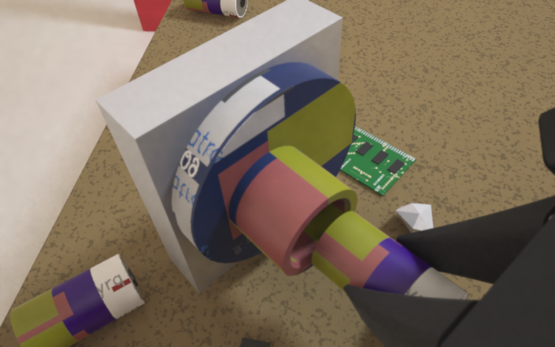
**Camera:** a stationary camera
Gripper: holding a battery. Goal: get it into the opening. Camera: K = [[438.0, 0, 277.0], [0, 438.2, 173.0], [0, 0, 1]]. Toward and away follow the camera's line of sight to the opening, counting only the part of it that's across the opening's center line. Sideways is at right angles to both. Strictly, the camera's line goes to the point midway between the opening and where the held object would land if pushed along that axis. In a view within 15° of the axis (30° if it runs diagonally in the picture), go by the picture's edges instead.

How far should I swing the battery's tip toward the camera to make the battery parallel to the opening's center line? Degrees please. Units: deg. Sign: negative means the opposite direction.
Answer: 1
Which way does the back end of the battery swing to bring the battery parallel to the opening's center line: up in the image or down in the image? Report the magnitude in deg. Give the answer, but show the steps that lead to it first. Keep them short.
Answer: Tip at (334, 238)
30 mm back along its center line: (384, 277)
If it were straight, that would be at (383, 279)
The difference has a component of 2.2 px up in the image
At about 2.21 px/mm, that's 2.2 / 2.21 = 1.0 mm
Its back end leans asin(1.0 / 30) = 2° that way, so its tip points down in the image
So: down, 2°
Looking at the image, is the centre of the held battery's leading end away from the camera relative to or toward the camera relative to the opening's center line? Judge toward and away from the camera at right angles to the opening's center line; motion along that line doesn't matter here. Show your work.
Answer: Tip at (334, 238), opening at (321, 233)
Gap along the axis ≈ 0.7 mm
Pushed straight in, it lands at (333, 237)
Its miss has a component of 11.4 px away from the camera
Scale that way ≈ 0.72 px/mm
Offset = 11.4 / 0.72 = 15.8 mm
So: away
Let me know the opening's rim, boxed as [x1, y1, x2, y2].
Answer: [293, 201, 348, 264]
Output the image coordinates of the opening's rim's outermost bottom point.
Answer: (296, 264)
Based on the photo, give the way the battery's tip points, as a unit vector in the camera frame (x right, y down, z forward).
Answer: [-0.69, -0.51, 0.51]
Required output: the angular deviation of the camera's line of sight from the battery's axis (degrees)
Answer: 70°
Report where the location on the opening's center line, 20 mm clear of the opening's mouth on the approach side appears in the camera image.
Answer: (355, 262)
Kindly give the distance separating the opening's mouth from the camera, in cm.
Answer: 20.3 cm
